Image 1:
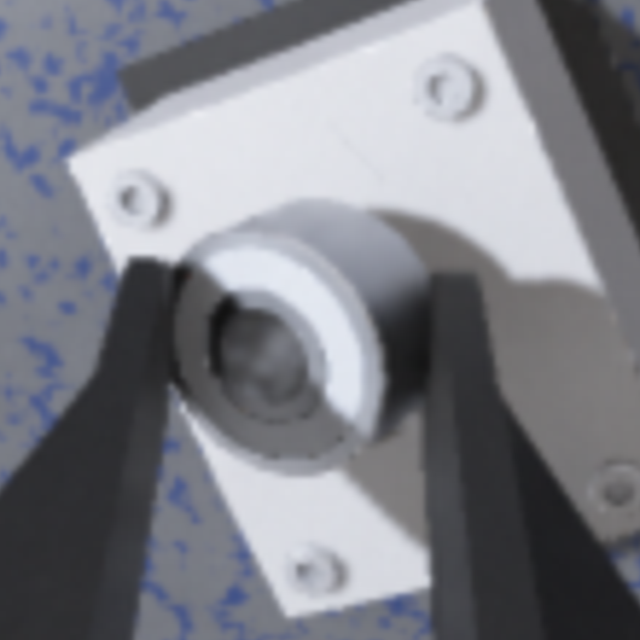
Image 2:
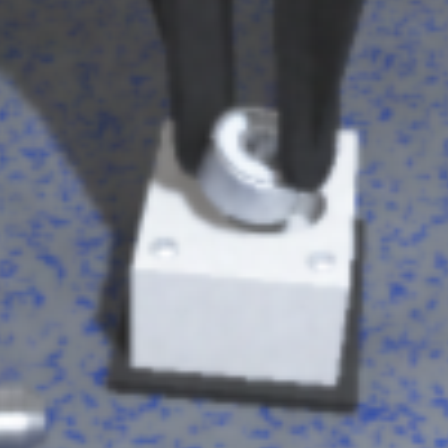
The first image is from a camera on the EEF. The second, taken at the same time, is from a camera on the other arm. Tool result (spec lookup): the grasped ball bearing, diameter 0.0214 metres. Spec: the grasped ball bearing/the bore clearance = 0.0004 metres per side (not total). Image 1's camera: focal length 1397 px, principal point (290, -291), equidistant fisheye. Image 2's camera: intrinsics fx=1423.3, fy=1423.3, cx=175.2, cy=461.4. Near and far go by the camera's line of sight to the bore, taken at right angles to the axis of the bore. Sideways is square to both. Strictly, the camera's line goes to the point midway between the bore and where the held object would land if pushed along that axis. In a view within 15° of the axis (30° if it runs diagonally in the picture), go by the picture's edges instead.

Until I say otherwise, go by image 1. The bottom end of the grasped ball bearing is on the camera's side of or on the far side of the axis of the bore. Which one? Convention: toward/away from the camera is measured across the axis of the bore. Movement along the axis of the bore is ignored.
Camera's side

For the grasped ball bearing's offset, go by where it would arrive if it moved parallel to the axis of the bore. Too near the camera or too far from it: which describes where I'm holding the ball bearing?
Too near the camera.

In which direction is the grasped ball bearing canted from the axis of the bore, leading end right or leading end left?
Right

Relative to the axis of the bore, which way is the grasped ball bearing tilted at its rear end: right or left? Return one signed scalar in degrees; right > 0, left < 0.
-16
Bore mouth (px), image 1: (325, 344)
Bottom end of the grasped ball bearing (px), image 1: (331, 318)
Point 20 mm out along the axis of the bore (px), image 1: (259, 442)
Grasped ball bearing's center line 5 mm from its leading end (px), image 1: (298, 337)
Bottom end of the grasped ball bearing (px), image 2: (249, 182)
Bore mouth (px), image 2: (272, 202)
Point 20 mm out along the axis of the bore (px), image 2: (279, 116)
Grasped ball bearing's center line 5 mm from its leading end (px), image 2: (257, 164)
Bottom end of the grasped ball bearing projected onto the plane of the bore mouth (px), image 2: (247, 213)
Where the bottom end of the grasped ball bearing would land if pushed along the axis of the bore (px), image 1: (352, 286)
